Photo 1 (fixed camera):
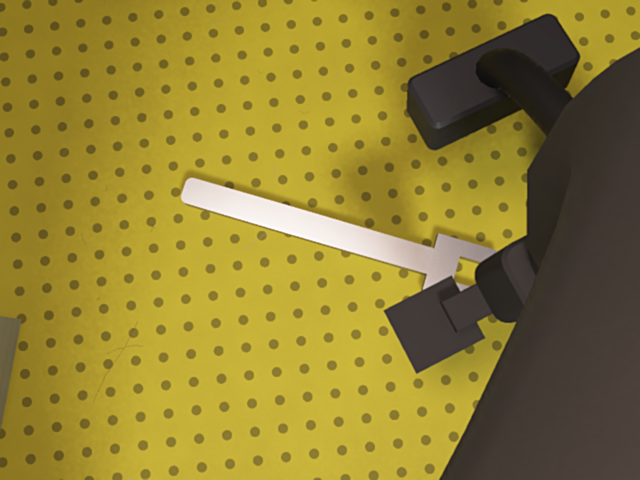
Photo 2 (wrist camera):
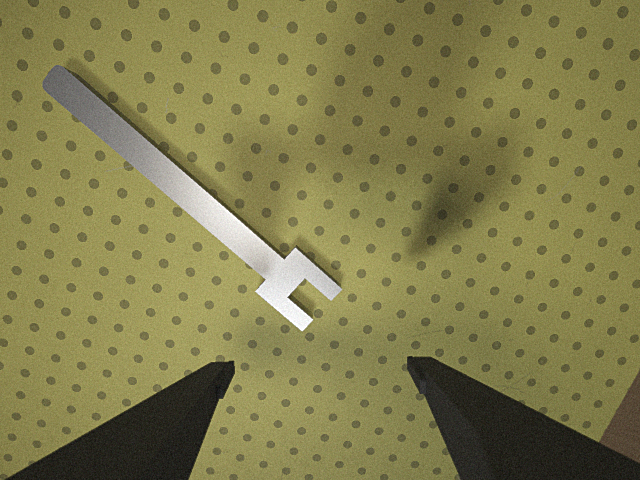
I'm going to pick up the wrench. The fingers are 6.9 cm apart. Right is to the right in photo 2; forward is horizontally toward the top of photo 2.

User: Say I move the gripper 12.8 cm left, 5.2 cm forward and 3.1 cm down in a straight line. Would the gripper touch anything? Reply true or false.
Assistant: false
